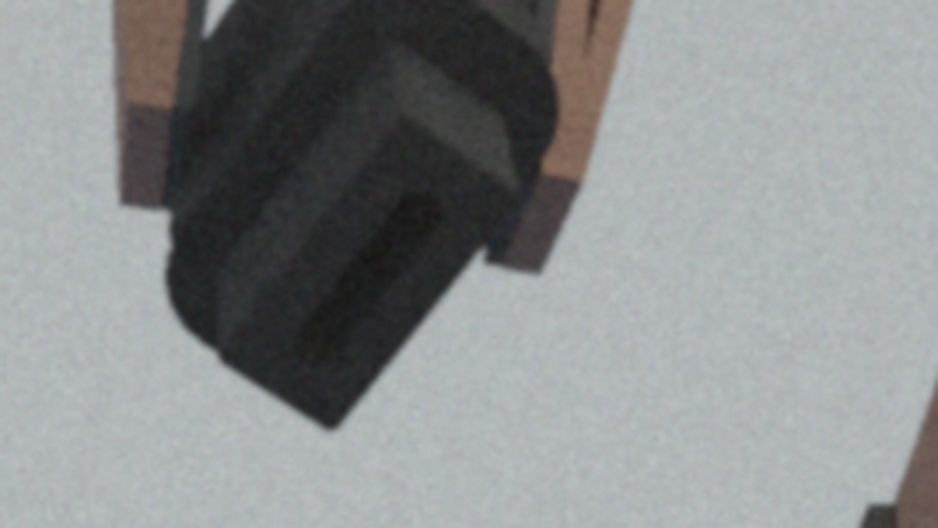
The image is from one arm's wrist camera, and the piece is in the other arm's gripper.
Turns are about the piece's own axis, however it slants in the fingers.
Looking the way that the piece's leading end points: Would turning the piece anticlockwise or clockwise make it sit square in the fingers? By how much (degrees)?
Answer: clockwise, 26.2 degrees
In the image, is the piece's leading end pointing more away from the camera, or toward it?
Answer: toward
